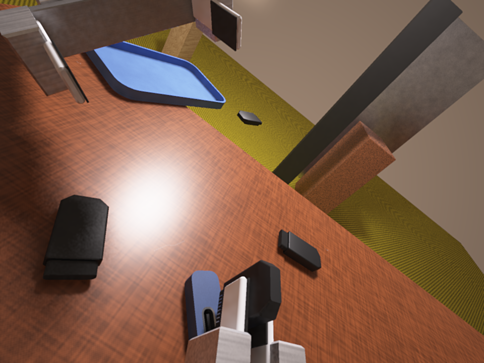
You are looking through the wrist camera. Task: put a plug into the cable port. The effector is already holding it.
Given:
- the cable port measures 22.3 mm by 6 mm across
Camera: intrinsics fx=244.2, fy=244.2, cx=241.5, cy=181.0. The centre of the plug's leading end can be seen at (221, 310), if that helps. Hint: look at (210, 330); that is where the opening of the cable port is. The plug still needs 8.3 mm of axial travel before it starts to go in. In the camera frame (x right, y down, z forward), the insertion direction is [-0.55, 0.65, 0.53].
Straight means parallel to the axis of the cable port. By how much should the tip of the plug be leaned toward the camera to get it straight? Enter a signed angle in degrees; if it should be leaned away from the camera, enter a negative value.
6°
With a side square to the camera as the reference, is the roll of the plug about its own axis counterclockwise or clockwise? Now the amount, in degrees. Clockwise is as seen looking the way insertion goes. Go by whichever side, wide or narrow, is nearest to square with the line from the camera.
33° clockwise
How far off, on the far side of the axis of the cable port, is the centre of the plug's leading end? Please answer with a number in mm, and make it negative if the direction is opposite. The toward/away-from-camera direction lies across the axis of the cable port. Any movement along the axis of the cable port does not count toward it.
6.2
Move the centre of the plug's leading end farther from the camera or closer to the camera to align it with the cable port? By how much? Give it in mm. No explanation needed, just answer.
6.2 mm closer
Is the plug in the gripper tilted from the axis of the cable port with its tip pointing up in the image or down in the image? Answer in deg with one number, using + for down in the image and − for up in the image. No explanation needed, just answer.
-5
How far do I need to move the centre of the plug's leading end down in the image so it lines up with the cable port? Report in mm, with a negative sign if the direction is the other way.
5.1
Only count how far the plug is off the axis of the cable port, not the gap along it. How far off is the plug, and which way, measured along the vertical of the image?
5.1 mm toward the top
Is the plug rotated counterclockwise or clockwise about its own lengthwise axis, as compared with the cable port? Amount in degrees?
16° clockwise
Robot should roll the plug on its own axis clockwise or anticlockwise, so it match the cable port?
anticlockwise
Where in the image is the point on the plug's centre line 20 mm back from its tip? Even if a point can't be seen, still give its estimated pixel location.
(240, 301)
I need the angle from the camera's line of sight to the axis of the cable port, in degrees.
33
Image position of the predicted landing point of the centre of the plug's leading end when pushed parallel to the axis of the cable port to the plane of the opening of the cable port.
(214, 315)
